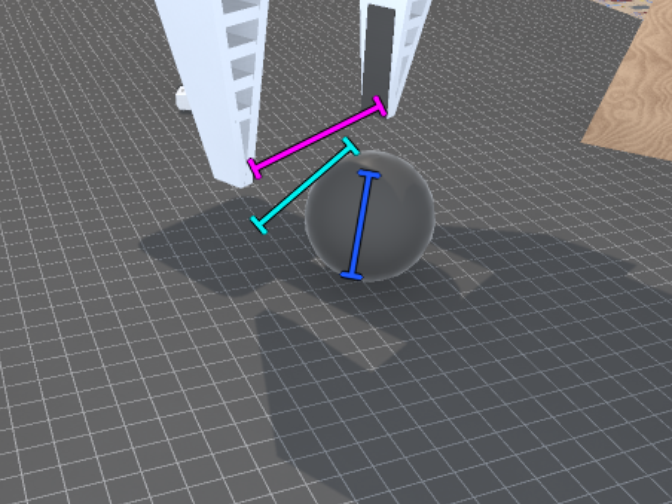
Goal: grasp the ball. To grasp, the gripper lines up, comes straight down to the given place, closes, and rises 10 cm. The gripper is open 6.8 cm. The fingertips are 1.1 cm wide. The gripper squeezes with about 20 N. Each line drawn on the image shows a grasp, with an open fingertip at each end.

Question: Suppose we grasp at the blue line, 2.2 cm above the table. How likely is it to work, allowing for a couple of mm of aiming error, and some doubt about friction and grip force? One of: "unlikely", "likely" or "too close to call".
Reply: likely
